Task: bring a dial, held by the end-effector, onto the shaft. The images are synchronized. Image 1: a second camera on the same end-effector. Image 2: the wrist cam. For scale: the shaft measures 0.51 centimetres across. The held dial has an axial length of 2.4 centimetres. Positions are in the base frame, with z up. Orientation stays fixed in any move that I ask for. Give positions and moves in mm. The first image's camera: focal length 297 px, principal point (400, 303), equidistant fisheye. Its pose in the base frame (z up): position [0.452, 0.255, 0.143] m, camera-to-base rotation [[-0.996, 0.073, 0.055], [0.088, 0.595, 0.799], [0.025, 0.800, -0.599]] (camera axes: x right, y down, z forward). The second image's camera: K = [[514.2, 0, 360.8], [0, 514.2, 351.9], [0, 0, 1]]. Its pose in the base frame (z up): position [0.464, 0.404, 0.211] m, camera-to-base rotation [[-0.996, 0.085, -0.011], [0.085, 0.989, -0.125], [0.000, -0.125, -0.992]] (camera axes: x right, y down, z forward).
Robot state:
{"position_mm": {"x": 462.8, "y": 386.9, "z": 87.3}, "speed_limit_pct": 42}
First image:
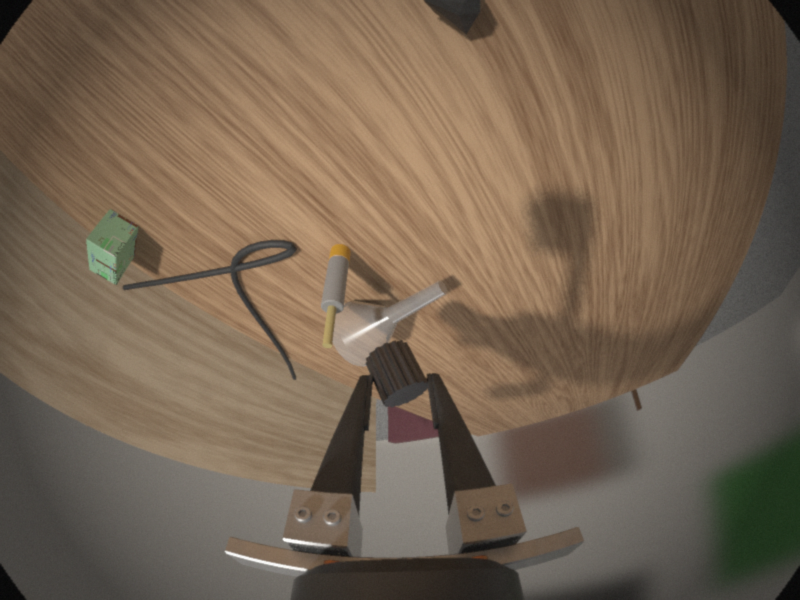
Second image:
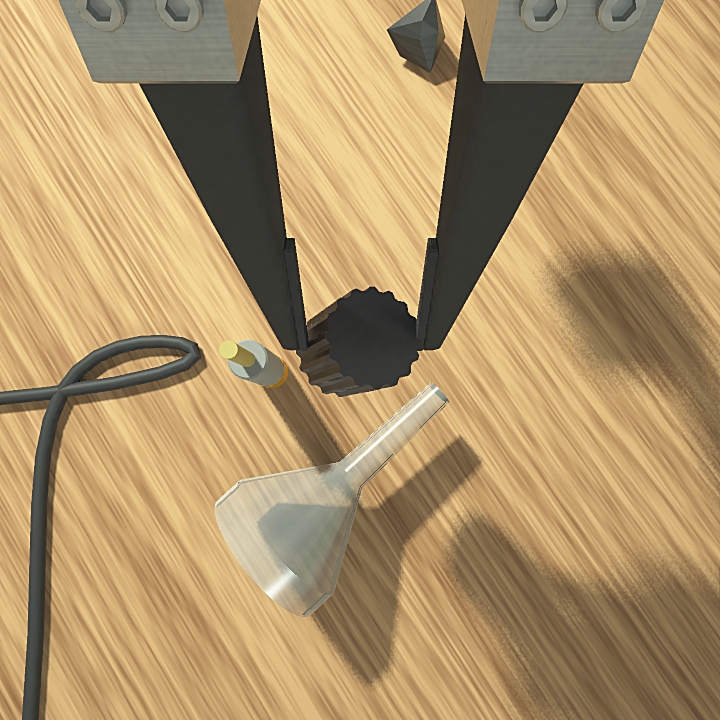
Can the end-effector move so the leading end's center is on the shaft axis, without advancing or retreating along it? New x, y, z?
{"x": 493.3, "y": 382.8, "z": 87.3}
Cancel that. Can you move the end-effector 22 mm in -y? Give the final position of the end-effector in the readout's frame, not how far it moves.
{"x": 462.8, "y": 364.9, "z": 87.3}
